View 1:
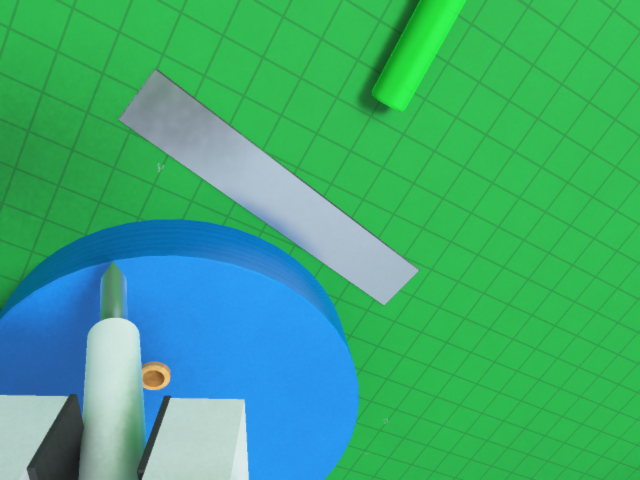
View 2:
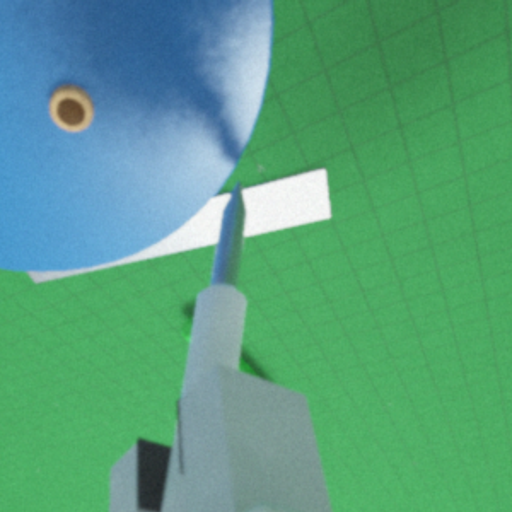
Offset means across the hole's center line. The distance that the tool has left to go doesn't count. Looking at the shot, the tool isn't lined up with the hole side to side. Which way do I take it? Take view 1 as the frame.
Right
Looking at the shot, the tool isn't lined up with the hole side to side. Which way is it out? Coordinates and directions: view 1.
Left
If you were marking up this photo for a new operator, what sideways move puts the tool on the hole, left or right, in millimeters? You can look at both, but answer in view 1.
Right, 17.6 mm
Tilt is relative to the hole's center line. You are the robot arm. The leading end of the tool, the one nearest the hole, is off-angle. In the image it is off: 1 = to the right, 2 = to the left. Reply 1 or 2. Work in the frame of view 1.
2
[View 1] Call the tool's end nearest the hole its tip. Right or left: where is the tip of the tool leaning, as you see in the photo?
left
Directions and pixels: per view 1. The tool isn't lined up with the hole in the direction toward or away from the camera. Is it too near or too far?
Too near
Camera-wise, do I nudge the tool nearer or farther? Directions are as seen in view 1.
farther
